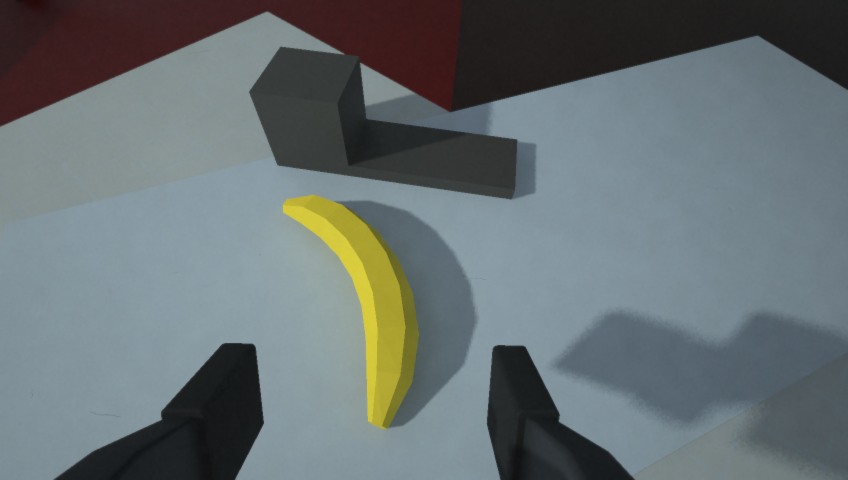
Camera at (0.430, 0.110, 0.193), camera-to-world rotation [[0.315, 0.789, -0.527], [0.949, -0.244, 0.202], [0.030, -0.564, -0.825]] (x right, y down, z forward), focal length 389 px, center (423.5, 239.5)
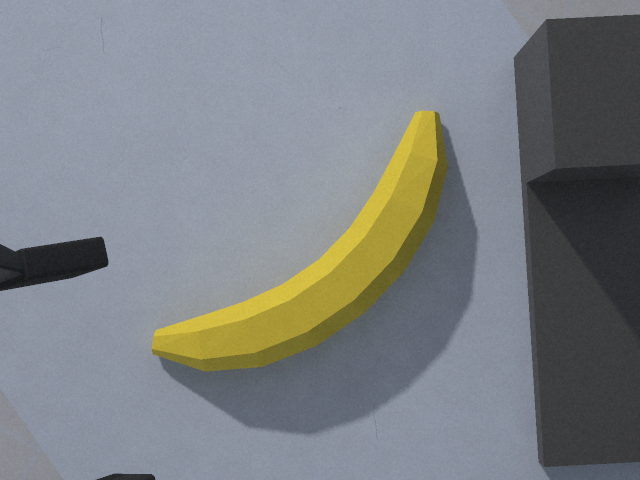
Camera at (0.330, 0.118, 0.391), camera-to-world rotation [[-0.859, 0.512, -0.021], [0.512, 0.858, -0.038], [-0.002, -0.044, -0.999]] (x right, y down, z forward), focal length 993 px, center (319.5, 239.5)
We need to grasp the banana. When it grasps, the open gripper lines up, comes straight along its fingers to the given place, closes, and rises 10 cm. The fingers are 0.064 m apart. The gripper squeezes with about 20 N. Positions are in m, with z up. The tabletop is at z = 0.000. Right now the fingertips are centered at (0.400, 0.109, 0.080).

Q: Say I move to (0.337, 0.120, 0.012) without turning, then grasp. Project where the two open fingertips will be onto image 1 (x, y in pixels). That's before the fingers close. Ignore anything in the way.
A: (313, 290) and (437, 292)

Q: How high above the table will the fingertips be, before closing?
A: 0.012 m

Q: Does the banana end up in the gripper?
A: Yes

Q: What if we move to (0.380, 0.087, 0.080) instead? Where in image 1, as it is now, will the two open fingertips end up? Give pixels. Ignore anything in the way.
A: (177, 341) and (394, 343)

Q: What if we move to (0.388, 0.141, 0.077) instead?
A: (364, 318) and (564, 320)
